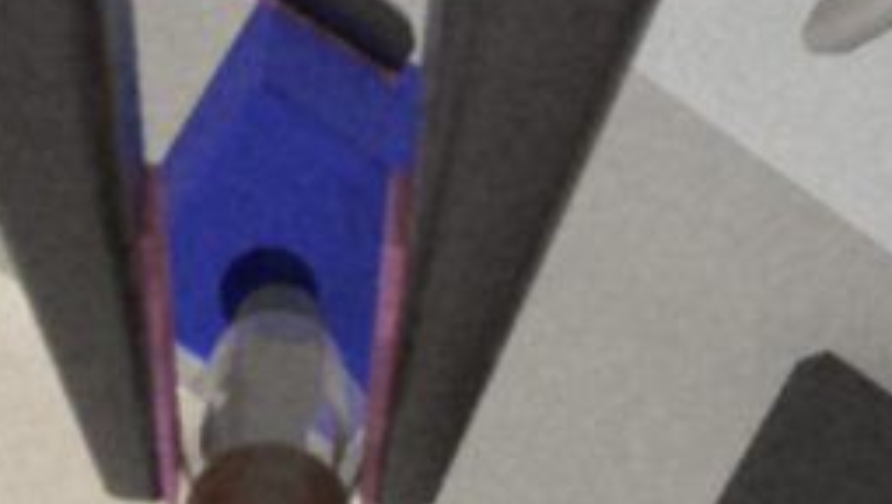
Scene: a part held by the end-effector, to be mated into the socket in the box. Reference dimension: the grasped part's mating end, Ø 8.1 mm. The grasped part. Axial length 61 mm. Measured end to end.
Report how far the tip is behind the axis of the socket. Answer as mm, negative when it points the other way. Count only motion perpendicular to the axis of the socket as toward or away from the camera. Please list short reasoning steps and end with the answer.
Tip at [279, 322], socket at [268, 296]
Gap along the axis ≈ 2.4 mm
Pushed straight in, it lands at [280, 312]
Its miss has a component of 15.4 px away from the viewer
Scale that way ≈ 10.72 px/mm
Offset = 15.4 / 10.72 = 1.4 mm
Answer: +1.4
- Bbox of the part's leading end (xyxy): [245, 288, 313, 355]
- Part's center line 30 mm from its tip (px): [271, 465]
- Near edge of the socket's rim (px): [272, 246]
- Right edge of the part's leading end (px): [313, 325]
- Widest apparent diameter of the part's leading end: 69 px
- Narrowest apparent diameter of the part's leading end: 67 px
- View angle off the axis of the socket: 20°
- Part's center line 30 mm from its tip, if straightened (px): [267, 467]
